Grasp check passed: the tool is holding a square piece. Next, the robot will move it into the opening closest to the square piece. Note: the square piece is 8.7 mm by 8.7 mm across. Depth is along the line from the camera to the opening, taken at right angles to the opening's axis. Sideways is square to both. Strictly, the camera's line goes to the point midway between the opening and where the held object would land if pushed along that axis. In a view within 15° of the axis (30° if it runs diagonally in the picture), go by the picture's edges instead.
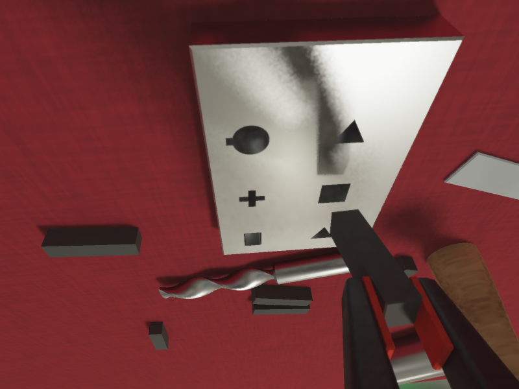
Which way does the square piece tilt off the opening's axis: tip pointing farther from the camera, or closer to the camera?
Farther
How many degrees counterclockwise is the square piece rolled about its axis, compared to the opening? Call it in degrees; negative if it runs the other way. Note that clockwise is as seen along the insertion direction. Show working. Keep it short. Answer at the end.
Across its tip, its midline runs from (330, 222) to (356, 219)
Matched to the opening, that would run from (330, 222) to (356, 219)
So it's rolled about 0°
Final answer: 0
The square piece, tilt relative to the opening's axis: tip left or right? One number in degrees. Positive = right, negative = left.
-10
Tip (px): (343, 221)
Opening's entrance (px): (333, 193)
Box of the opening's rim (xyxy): [317, 183, 350, 203]
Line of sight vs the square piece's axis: 41°
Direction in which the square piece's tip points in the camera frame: [-0.14, -0.50, 0.85]
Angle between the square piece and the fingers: 9°
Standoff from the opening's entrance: 12.4 mm
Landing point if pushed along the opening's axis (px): (334, 192)
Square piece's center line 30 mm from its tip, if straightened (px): (371, 313)
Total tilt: 20°
